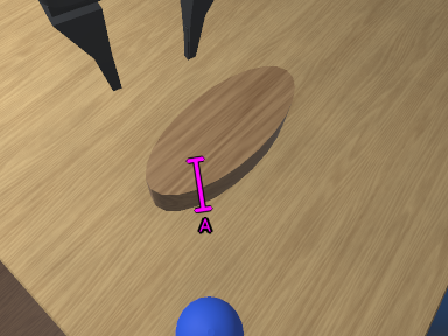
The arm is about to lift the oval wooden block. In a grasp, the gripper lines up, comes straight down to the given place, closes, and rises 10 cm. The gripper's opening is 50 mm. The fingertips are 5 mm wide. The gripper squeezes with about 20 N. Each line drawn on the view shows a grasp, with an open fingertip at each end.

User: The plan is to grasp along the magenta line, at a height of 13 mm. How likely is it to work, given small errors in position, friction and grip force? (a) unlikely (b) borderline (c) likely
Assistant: a
